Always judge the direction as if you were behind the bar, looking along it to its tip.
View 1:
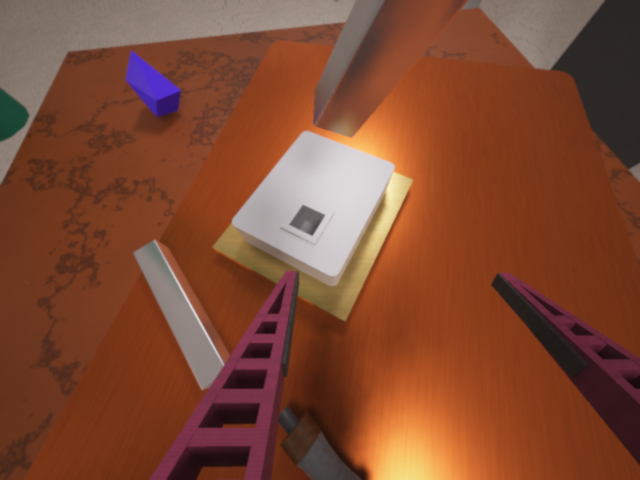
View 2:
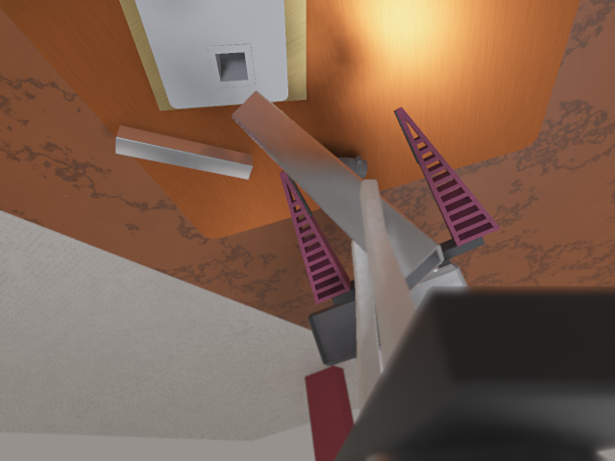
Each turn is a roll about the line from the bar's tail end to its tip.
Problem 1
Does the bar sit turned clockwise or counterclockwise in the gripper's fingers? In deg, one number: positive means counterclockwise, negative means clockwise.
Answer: +29
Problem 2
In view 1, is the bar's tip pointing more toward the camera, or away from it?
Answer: away
